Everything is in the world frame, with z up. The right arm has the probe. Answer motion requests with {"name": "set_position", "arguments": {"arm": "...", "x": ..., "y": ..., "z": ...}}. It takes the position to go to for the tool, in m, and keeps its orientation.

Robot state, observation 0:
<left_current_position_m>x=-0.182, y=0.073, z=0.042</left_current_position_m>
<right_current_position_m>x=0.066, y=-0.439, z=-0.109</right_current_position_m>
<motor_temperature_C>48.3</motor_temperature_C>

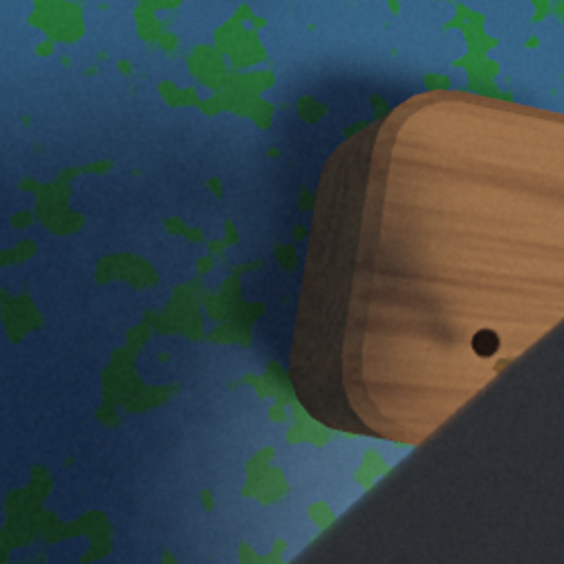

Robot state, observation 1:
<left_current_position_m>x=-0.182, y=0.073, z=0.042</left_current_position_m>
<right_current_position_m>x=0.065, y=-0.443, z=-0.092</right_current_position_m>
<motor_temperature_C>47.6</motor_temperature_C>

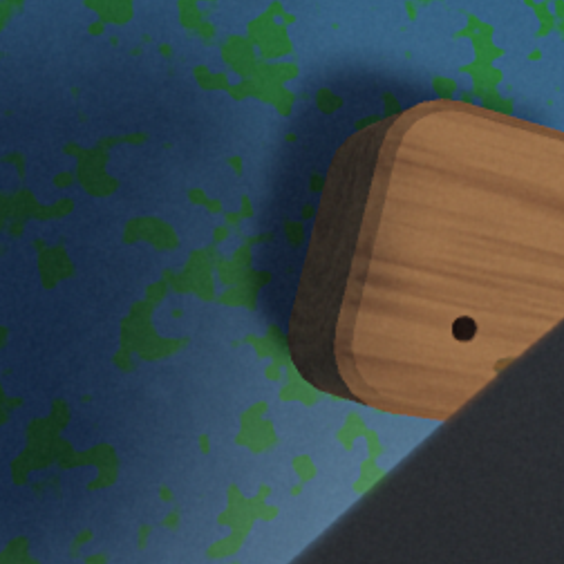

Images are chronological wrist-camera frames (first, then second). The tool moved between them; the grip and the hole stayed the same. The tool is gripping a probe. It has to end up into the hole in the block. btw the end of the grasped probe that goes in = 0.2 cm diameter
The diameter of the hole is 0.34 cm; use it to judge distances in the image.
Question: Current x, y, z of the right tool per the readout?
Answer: x=0.065, y=-0.443, z=-0.092
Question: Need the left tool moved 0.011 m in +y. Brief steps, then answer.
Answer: Now at x=-0.182, y=0.073, z=0.042
Move by x=0.000, y=0.011, z=0.000
x: -0.182 + 0.000 = -0.182
y: 0.073 + 0.011 = 0.084
z: 0.042 + 0.000 = 0.042
=> {"name": "set_position", "arguments": {"arm": "left", "x": -0.182, "y": 0.084, "z": 0.042}}
